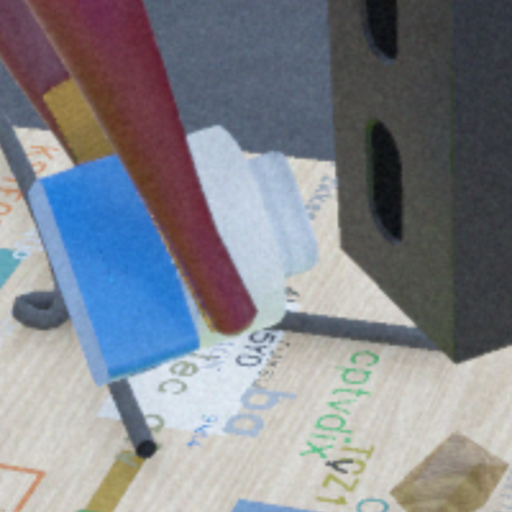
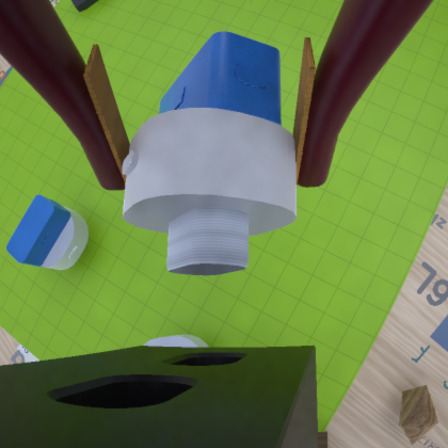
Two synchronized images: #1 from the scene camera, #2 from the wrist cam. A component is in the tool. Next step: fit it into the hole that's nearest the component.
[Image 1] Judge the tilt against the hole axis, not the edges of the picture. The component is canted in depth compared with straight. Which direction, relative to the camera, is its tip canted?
Toward the camera
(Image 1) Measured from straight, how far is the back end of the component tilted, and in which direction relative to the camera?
3°, away from the camera
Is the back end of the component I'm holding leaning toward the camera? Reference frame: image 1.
No.
